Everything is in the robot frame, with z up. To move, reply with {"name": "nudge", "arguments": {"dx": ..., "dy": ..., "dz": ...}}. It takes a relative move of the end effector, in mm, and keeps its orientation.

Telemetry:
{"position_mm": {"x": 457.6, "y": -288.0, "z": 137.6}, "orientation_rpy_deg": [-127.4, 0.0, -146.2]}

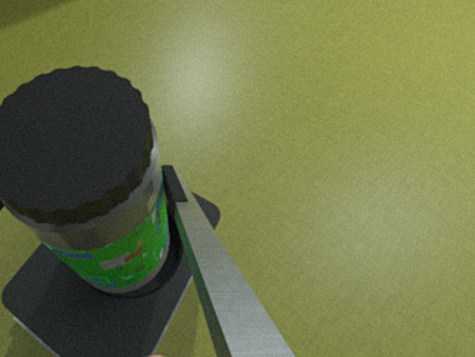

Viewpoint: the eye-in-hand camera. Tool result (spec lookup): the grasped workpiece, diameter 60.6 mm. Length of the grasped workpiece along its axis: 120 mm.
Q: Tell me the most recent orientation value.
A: [-127.4, 0.0, -146.2]
